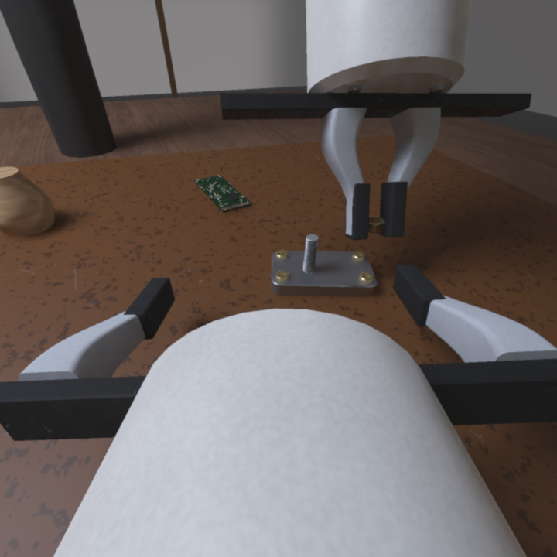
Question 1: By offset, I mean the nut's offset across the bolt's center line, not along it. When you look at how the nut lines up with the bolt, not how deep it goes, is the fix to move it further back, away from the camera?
No
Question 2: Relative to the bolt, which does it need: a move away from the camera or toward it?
toward
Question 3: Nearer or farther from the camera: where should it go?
nearer
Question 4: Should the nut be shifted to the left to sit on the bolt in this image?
Yes
